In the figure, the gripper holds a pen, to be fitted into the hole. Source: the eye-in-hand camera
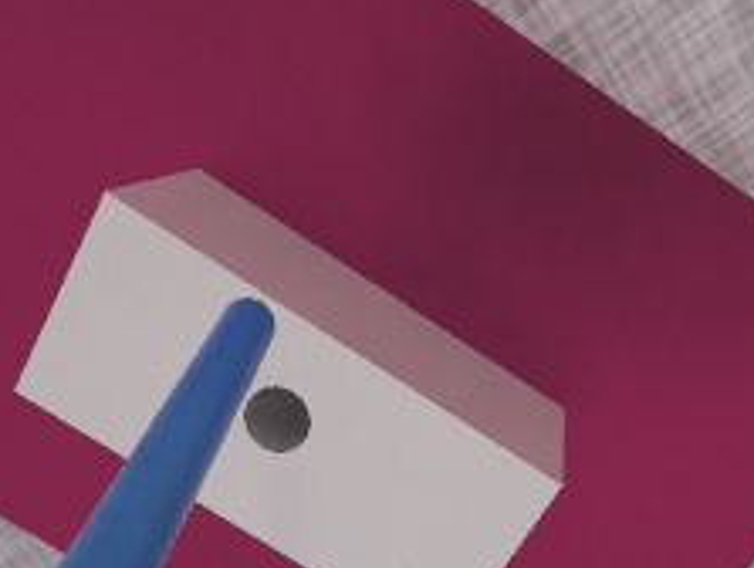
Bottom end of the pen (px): (262, 300)
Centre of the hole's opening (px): (277, 419)
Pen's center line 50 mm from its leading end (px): (193, 422)
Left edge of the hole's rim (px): (243, 419)
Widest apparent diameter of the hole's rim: 70 px
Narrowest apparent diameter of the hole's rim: 63 px
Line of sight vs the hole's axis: 20.7 degrees
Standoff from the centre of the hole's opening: 6.5 mm
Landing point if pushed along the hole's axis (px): (272, 293)
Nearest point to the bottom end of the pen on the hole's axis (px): (267, 430)
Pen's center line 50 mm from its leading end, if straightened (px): (154, 379)

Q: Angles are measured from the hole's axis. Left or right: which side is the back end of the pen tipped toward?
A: Right

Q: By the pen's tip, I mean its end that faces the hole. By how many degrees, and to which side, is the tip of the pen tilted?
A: 4.5° to the left

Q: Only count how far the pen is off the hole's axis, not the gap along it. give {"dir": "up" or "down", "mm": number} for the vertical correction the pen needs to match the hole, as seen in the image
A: {"dir": "down", "mm": 20.2}

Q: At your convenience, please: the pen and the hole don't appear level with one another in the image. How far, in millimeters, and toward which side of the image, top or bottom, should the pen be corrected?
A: Toward the bottom, 20.2 mm

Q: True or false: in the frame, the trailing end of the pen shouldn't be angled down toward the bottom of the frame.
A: True

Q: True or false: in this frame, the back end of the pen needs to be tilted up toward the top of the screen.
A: True
